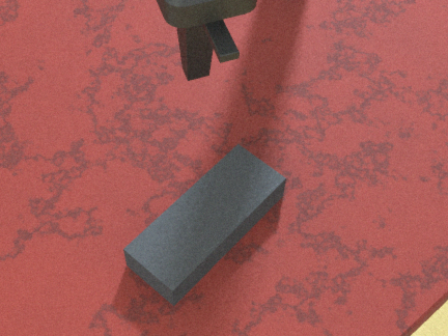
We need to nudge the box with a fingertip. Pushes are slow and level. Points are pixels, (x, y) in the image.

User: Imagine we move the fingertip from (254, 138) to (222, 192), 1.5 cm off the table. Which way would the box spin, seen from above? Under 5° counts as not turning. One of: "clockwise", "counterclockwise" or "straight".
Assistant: straight
